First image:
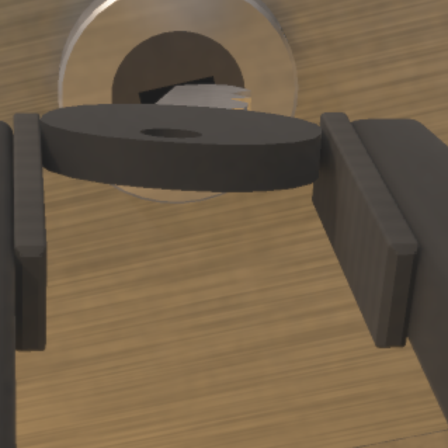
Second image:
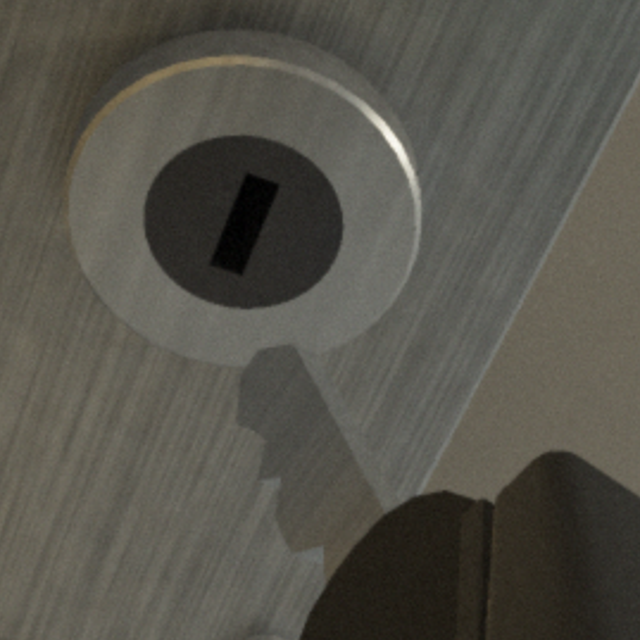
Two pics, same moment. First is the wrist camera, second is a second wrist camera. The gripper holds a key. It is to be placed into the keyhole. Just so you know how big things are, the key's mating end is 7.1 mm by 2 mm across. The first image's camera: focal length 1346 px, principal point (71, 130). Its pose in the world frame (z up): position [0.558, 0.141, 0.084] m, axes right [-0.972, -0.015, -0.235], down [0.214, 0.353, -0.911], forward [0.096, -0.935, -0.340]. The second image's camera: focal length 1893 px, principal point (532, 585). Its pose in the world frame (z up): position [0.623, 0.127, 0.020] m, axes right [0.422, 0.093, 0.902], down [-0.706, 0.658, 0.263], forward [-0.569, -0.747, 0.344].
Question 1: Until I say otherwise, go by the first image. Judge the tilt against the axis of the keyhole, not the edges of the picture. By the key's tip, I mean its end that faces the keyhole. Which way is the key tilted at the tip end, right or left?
Right

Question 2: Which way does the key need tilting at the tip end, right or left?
Left

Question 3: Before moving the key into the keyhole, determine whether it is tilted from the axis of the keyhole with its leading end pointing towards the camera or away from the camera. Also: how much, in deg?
14.9° away

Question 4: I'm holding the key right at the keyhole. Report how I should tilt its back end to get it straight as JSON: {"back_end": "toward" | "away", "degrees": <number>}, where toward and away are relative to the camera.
{"back_end": "away", "degrees": 14.9}

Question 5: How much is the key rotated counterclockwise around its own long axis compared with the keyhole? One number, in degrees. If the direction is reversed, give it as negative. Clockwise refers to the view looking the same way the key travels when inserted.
-14.5

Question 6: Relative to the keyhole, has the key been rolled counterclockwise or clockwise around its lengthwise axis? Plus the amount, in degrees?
14.5° clockwise

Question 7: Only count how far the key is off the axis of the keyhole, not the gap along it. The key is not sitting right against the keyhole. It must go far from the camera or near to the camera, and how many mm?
Far from the camera, by 2.7 mm.
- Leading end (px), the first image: (218, 95)
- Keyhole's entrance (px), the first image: (178, 95)
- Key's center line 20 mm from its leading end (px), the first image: (195, 124)
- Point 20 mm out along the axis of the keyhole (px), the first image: (192, 173)
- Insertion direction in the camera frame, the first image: [0.01, -0.35, 0.94]
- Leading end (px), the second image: (261, 367)
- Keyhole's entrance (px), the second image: (244, 224)
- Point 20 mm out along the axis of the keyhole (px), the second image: (237, 401)
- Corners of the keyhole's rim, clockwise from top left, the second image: (246, 171), (280, 184), (242, 275), (208, 264)
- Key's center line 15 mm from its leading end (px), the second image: (331, 504)
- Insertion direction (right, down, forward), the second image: [-0.09, -0.66, 0.75]
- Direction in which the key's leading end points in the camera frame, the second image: [-0.37, -0.61, 0.70]
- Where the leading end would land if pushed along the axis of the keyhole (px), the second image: (263, 282)
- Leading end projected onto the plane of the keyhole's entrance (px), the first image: (209, 61)

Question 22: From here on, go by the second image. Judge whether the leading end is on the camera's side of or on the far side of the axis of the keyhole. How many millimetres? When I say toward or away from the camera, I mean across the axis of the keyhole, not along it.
4.3 mm to the far side
